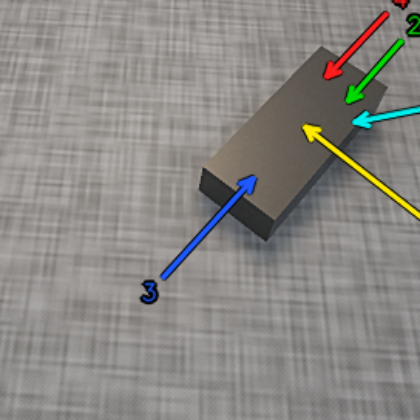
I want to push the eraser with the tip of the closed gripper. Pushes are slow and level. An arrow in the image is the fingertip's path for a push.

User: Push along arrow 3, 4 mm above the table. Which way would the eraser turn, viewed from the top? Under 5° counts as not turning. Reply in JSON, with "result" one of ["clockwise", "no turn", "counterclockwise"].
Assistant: {"result": "no turn"}
